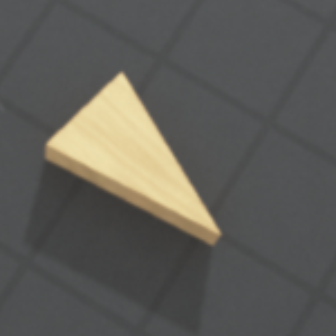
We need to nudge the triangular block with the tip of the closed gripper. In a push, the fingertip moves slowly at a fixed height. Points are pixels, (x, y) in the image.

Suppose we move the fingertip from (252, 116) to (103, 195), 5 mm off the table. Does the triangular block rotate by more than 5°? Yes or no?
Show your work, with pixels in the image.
In the image, it goes mostly left.
The center of mass is at (126, 156).
The push's line passes below the center of mass.
Pushing left, below the center of mass, turns it clockwise.
Answer: Yes
